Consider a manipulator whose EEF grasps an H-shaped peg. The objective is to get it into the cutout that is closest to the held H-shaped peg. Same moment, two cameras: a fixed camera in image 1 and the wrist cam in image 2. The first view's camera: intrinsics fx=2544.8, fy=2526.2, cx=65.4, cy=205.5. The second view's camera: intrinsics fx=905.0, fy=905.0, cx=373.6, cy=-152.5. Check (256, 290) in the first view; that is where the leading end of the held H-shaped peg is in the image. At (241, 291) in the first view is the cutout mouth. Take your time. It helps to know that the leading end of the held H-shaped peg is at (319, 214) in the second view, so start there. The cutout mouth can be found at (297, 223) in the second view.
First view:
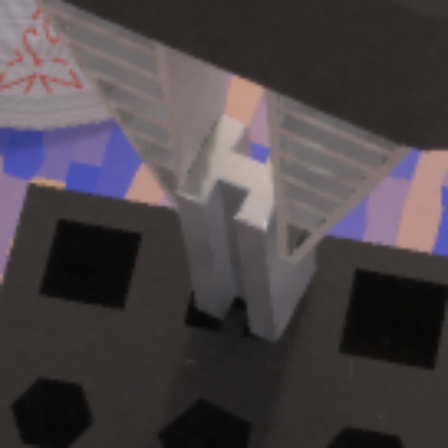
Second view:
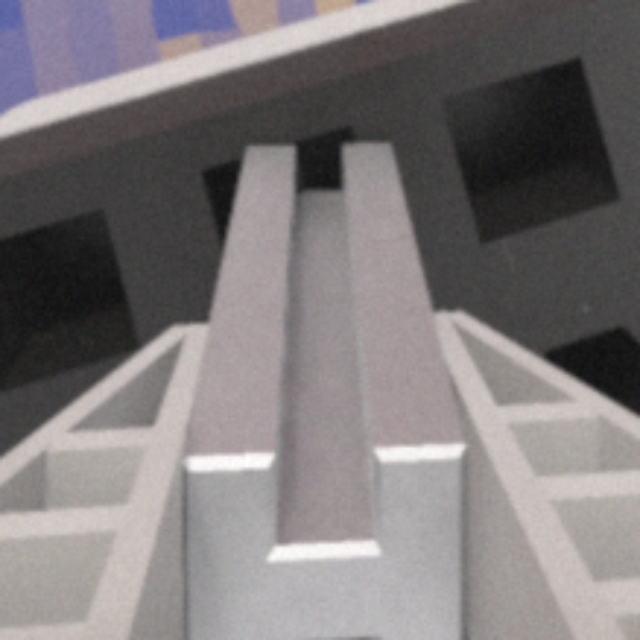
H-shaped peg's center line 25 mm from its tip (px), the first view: (250, 245)
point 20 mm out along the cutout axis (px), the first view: (240, 251)
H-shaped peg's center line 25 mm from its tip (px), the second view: (321, 309)
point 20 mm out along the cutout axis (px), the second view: (296, 285)
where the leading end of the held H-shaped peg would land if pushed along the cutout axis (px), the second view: (319, 212)
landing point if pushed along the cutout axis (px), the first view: (256, 291)
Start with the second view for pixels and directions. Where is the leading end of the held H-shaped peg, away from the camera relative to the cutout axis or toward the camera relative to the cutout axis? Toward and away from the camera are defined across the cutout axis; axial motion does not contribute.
toward
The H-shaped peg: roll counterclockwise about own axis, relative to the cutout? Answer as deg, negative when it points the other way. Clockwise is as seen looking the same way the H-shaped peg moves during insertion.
-15
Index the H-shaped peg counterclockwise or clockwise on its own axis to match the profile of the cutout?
counterclockwise
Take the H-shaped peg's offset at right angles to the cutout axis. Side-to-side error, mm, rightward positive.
3.1 mm
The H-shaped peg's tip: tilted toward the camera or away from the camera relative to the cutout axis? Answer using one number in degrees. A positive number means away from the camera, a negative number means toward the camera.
-4
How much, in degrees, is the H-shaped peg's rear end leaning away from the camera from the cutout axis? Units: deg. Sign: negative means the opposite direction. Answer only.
4
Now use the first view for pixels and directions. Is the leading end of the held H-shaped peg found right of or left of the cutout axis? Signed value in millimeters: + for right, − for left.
3.4
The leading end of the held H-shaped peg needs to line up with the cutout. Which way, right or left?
left
